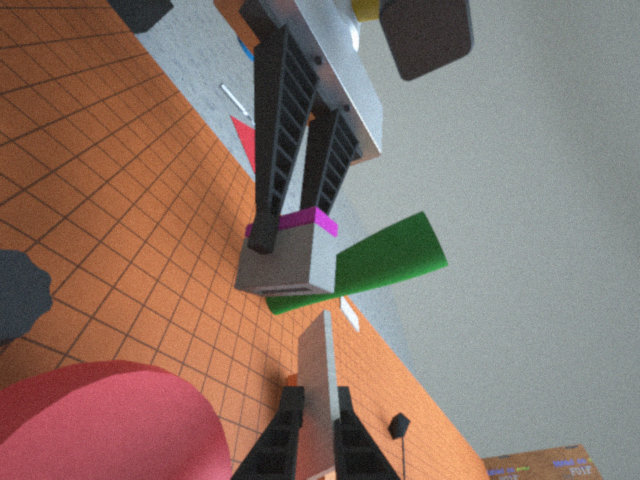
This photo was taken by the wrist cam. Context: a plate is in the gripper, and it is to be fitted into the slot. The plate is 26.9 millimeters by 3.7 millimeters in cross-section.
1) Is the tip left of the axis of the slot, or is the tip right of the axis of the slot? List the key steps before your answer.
Tip at [313, 324], slot at [281, 291]
Gap along the axis ≈ 10.3 mm
Pushed straight in, it lands at [315, 304]
Its miss has a component of 34.2 px right
Scale that way ≈ 2.13 px/mm
Offset = 34.2 / 2.13 = 16.1 mm
=> right
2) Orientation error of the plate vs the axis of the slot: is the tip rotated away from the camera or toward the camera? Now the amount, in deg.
away, 29°
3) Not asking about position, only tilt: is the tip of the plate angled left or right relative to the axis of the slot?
left
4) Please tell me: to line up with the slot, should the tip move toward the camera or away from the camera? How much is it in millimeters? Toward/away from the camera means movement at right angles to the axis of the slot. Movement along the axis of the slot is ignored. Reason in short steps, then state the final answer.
Tip at [313, 324], slot at [281, 291]
Gap along the axis ≈ 10.3 mm
Pushed straight in, it lands at [315, 304]
Its miss has a component of 9.8 px away from the camera
Scale that way ≈ 0.39 px/mm
Offset = 9.8 / 0.39 = 25.1 mm
=> toward, 25.1 mm
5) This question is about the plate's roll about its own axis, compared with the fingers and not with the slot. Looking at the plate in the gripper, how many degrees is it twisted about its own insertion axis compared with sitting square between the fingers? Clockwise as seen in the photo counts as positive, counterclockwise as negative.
29°
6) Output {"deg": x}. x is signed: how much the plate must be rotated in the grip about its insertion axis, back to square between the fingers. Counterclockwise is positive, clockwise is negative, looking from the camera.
{"deg": 29}
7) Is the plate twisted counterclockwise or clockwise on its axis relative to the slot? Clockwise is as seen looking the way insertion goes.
counterclockwise
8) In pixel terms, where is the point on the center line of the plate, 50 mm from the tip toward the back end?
[317, 446]
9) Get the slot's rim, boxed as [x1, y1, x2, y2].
[253, 287, 313, 294]
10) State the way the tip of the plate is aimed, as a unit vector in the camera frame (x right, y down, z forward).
[-0.05, -0.63, 0.77]
